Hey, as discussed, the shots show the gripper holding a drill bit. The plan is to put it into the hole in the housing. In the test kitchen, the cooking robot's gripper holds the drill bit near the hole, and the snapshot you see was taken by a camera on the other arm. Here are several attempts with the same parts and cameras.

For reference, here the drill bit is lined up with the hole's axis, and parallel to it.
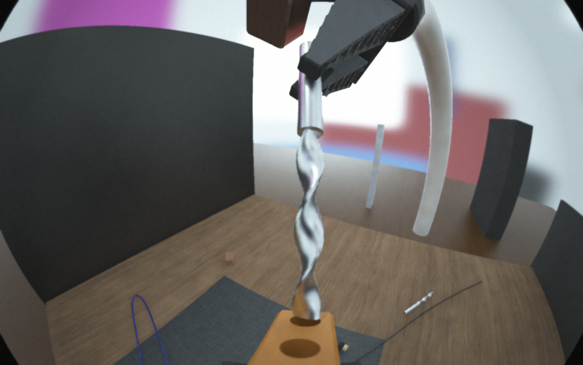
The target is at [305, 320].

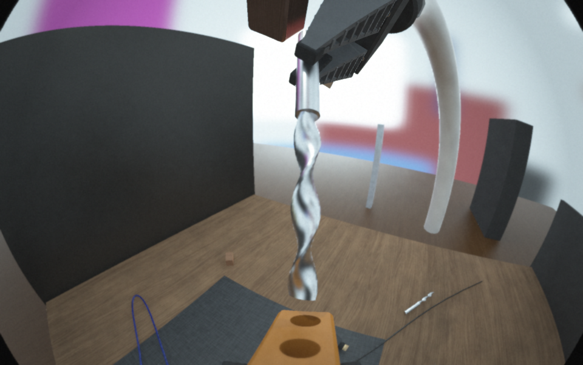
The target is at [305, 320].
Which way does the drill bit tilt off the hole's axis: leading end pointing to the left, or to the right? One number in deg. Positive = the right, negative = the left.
0
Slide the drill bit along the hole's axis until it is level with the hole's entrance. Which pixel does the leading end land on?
[300, 319]

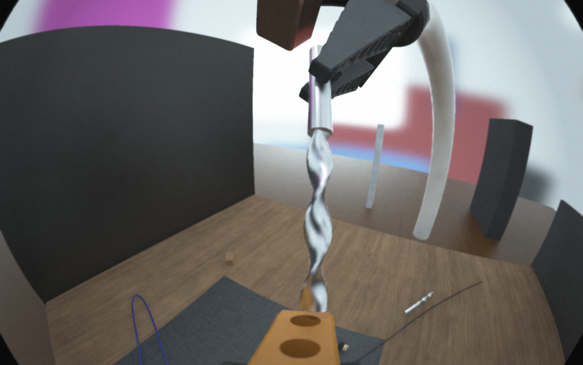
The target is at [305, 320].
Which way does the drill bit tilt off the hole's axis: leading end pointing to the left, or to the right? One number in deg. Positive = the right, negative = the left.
-1
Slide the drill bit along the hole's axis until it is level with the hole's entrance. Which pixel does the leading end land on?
[312, 317]

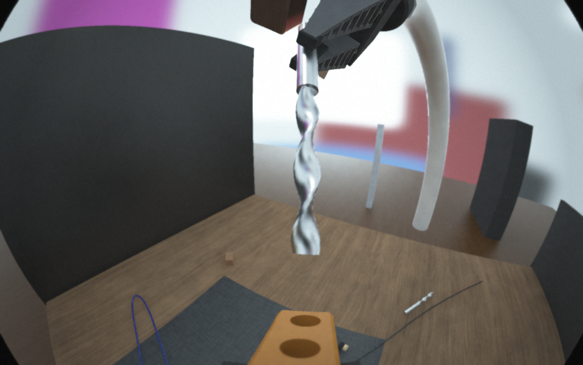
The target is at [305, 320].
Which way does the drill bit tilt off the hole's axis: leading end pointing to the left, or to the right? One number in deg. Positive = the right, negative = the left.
0
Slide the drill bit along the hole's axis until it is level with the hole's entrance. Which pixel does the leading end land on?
[302, 318]

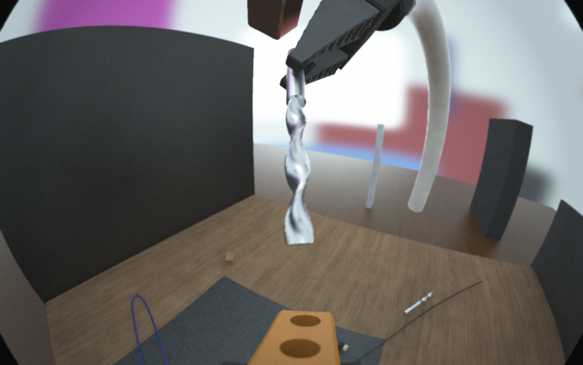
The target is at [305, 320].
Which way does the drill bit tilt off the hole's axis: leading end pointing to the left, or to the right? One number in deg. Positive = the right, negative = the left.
3
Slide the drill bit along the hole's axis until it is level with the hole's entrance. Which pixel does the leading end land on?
[296, 320]

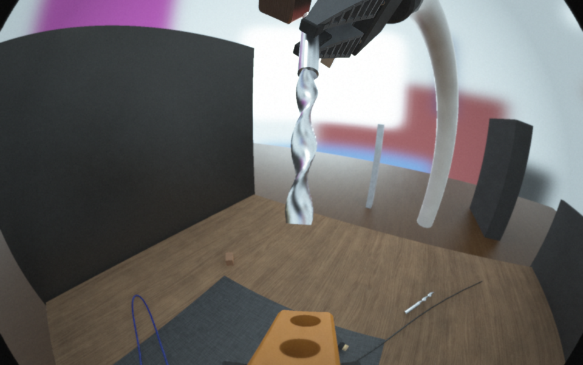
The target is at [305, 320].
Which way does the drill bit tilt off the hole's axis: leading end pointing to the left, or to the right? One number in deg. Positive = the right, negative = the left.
-3
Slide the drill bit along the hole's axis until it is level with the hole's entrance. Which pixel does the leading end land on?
[294, 316]

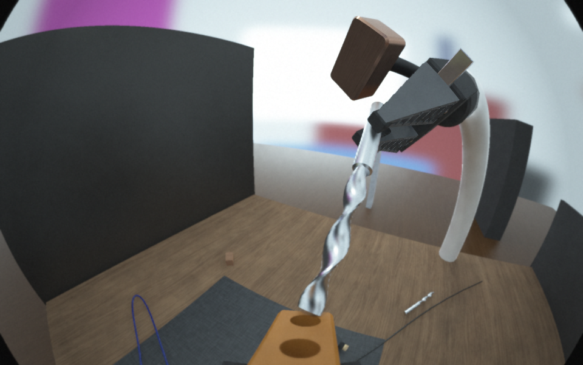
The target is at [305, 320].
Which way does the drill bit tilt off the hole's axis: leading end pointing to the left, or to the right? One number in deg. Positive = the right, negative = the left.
-21
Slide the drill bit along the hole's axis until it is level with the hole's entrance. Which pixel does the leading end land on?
[308, 314]

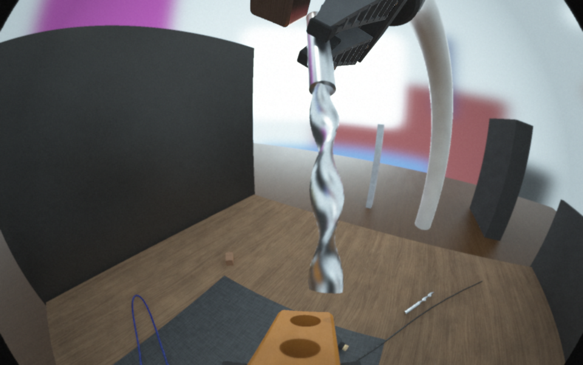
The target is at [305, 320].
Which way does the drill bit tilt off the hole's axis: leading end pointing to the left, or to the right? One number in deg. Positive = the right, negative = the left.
1
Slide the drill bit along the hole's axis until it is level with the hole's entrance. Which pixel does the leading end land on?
[322, 333]
